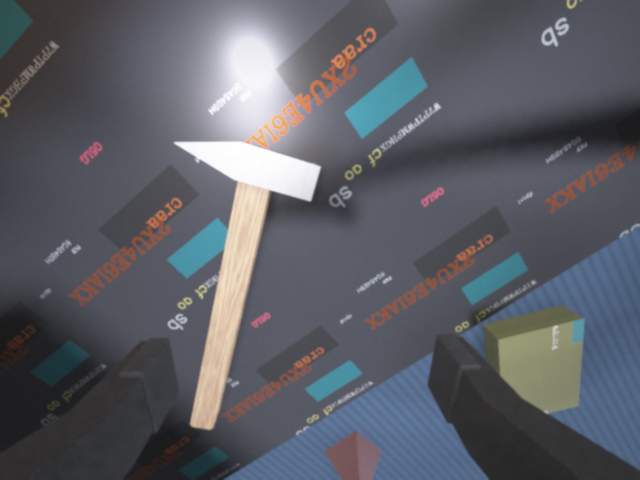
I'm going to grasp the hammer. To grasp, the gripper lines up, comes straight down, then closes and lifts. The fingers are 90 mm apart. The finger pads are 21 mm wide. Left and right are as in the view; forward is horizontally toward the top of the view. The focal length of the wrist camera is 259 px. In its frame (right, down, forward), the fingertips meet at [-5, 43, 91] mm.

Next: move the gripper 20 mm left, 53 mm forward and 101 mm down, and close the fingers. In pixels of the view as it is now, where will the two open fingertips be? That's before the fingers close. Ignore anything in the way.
[205, 181] and [343, 183]

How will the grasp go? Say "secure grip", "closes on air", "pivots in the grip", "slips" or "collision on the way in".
secure grip
